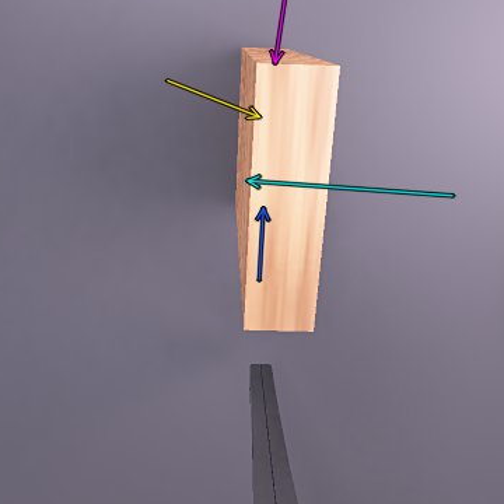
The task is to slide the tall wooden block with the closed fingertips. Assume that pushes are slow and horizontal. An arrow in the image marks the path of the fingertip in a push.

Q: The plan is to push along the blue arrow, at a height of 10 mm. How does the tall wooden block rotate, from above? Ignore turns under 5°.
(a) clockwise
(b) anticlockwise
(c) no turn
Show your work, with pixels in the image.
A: The push goes from (259, 280) to (263, 208).
In the image, it goes mostly up.
The center of mass is at (270, 159). Projected to the push's height, it's at (262, 138).
The push's line passes through the center of mass.
Pushing up, through the center of mass, slides it with almost no turn.
Answer: c
